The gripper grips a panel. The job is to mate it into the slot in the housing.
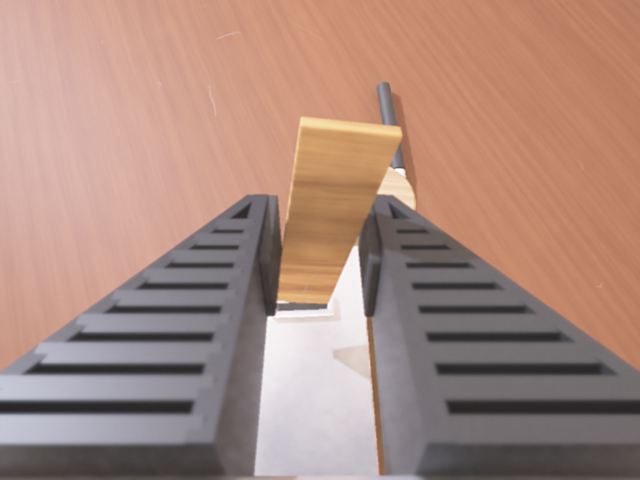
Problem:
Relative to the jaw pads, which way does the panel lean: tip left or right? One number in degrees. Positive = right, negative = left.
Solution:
-8

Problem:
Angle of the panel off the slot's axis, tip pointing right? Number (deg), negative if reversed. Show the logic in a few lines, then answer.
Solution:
Tip at (302,299)
50 mm back along its center line: (326,214)
If it were straight, that would be at (291,236)
The difference has a component of 34.4 px right
At about 4.57 px/mm, that's 34.4 / 4.57 = 7.5 mm
Its upper end leans asin(7.5 / 50) = 9° that way, so its tip points left
Answer: -9

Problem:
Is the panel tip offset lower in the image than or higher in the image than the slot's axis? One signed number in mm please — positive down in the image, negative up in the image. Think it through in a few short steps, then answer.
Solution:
Tip at (302,299), slot at (302,305)
Gap along the axis ≈ 12.2 mm
Pushed straight in, it lands at (303,308)
Its miss has a component of 3.2 px down in the image
Scale that way ≈ 2.79 px/mm
Offset = 3.2 / 2.79 = 1.1 mm
Answer: 1.1

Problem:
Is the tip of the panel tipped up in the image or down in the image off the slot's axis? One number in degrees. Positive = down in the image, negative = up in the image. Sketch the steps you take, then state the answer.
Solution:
Tip at (302,299)
50 mm back along its center line: (326,214)
If it were straight, that would be at (291,236)
The difference has a component of 23.6 px up in the image
At about 4.13 px/mm, that's 23.6 / 4.13 = 5.7 mm
Its upper end leans asin(5.7 / 50) = 7° that way, so its tip points down in the image
Answer: 7

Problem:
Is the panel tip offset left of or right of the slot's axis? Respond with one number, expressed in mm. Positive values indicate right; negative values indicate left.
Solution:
0.4

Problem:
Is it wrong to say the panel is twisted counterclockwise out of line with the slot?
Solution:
Yes

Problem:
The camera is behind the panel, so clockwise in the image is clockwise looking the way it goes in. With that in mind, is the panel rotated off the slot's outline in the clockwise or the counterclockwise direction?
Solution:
It's rotated off in the clockwise direction.

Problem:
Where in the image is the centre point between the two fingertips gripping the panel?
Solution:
(320,223)

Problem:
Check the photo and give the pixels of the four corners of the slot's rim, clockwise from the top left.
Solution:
(276,302), (328,300), (328,308), (276,311)

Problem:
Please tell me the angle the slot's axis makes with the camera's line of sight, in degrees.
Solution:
15°

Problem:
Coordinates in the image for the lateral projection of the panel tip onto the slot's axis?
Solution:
(300,296)
